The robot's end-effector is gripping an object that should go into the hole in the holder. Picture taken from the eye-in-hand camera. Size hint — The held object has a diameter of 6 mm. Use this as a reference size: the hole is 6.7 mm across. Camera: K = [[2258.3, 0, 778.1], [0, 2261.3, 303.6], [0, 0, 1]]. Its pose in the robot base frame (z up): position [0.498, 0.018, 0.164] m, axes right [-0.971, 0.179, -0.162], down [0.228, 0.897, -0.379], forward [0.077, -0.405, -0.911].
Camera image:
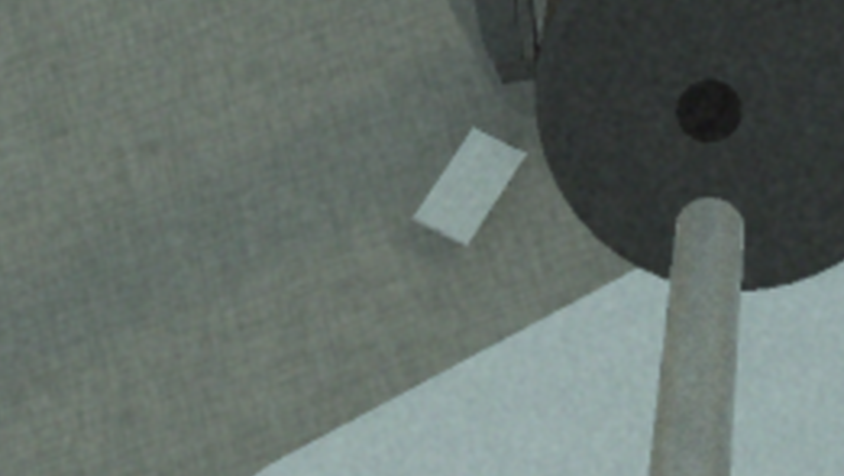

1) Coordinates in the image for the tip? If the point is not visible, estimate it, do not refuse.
[710, 228]
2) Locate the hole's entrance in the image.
[709, 111]
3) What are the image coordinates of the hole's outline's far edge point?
[713, 142]
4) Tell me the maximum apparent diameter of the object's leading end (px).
68
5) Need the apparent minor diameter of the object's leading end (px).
61
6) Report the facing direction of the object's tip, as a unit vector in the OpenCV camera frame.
[0.01, -0.46, 0.89]
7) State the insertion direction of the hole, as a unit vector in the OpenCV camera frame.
[-0.07, -0.35, 0.93]
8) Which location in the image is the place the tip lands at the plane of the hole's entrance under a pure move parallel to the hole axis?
[698, 134]
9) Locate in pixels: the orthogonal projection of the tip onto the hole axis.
[722, 202]
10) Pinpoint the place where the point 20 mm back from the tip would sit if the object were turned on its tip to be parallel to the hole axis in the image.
[720, 307]
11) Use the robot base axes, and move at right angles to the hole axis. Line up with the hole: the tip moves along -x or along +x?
-x
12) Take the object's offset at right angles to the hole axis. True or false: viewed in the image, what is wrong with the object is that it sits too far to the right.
False
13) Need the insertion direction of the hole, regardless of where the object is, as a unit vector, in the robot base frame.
[0.06, -0.70, -0.71]
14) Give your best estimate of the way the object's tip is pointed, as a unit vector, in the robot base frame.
[-0.05, -0.77, -0.63]
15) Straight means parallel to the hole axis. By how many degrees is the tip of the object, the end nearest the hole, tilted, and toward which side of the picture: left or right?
5° to the right
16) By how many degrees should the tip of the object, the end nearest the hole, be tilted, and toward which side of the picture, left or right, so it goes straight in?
5° to the left
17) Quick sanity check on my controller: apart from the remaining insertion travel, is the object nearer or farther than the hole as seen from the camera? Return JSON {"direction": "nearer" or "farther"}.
{"direction": "farther"}
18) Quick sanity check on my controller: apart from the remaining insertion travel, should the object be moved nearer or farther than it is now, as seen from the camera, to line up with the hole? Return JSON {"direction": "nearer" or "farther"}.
{"direction": "nearer"}
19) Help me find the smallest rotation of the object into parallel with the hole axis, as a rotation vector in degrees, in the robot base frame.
[6, -4, 5]
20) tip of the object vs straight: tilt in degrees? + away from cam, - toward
-7°
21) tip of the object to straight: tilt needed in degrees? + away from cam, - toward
+7°
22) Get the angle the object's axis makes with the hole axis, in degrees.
8
